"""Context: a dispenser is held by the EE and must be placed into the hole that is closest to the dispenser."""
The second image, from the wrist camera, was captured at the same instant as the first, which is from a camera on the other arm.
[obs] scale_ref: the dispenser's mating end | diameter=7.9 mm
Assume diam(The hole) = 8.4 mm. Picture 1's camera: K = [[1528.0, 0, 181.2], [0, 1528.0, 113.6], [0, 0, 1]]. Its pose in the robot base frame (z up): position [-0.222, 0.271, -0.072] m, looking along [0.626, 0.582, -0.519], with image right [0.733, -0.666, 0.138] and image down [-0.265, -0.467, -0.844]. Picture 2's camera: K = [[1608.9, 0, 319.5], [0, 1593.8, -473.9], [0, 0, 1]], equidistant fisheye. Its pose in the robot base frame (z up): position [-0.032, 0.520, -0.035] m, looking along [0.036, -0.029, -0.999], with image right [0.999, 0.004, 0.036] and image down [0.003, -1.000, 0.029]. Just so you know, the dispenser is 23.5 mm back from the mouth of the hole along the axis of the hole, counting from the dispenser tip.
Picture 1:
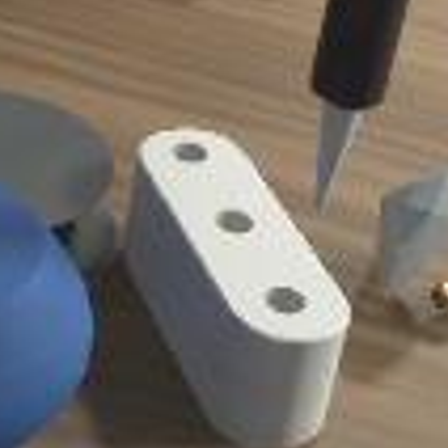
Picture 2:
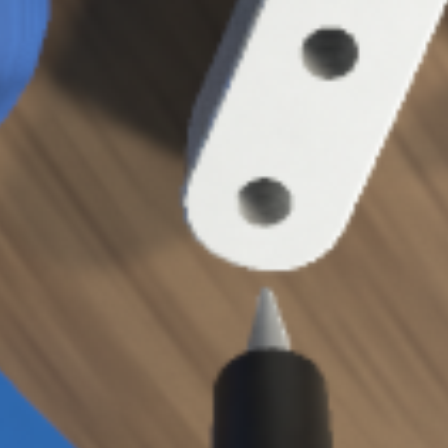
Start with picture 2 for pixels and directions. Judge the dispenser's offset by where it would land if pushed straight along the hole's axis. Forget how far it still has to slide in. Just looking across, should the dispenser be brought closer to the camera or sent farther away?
closer
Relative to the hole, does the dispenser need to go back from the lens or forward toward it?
Forward toward the lens, 2.6 mm.
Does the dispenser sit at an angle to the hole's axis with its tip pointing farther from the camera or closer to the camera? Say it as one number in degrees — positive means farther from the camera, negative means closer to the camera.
0
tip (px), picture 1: [317, 208]
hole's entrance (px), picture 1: [285, 300]
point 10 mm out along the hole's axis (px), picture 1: [294, 259]
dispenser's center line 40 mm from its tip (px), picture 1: [363, 19]
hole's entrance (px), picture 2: [264, 202]
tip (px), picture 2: [266, 292]
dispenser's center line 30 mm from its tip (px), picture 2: [270, 411]
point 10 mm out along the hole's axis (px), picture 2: [264, 232]
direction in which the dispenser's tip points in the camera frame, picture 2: [-0.05, -0.03, 1.00]
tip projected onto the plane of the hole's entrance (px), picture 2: [265, 218]
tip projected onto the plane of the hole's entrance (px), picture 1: [295, 307]
